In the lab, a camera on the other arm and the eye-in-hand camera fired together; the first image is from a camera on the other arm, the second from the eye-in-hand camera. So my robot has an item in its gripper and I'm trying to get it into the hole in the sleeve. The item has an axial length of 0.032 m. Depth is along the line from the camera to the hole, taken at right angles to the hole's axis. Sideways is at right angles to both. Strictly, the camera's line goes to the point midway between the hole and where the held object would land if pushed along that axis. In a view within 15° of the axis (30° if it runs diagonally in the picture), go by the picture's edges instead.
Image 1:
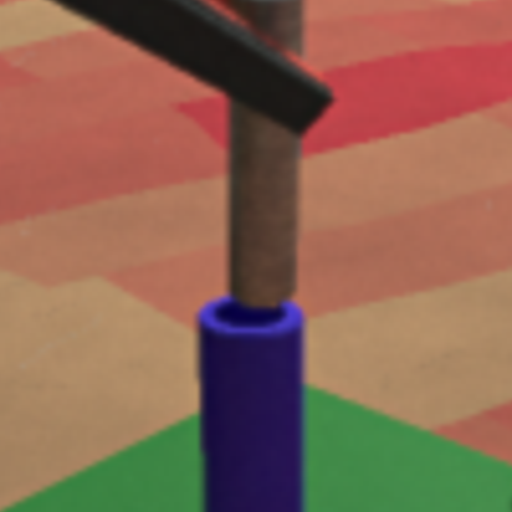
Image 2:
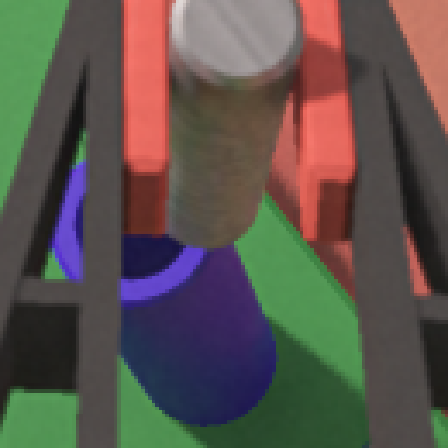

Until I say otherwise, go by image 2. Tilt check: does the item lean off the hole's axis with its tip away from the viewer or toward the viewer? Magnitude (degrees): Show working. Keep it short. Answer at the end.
Tip at [205, 197]
30 mm back along its center line: [236, 33]
If it were straight, that would be at [133, 35]
The difference has a component of 40.9 px toward the viewer
At about 19.26 px/mm, that's 40.9 / 19.26 = 2.1 mm
Its upper end leans asin(2.1 / 30) = 4° that way, so its tip points away from the viewer
Answer: 4 deg away

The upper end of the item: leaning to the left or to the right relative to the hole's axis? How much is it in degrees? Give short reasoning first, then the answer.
Tip at [205, 197]
30 mm back along its center line: [236, 33]
If it were straight, that would be at [133, 35]
The difference has a component of 93.1 px to the right
At about 20.46 px/mm, that's 93.1 / 20.46 = 4.6 mm
Its upper end leans asin(4.6 / 30) = 9° that way, so its tip points to the left
Answer: 9 deg right

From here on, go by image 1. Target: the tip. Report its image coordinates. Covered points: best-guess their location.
[261, 292]

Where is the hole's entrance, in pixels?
[249, 313]

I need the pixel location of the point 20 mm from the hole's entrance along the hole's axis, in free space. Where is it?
[244, 116]

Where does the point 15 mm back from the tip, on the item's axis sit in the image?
[264, 151]

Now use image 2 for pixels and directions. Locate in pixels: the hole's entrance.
[132, 222]

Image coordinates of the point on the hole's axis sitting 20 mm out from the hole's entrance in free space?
[80, 127]

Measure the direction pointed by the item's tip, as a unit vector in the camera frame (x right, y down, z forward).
[0.05, 0.36, 0.93]

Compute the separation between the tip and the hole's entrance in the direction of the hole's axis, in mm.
4.3

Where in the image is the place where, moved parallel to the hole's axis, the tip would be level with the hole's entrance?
[213, 216]

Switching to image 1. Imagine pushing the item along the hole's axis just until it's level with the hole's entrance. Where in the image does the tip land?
[262, 333]

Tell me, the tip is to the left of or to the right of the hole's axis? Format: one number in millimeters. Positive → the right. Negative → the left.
1.2
